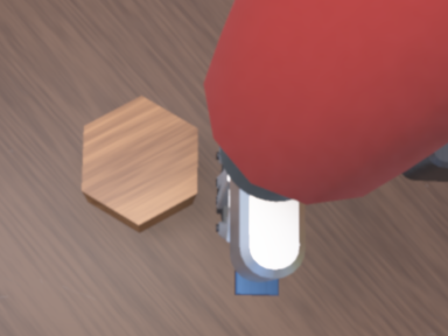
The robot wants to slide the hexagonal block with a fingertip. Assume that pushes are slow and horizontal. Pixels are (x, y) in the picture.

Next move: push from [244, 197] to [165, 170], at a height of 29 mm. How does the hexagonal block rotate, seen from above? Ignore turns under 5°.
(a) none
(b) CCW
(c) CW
a
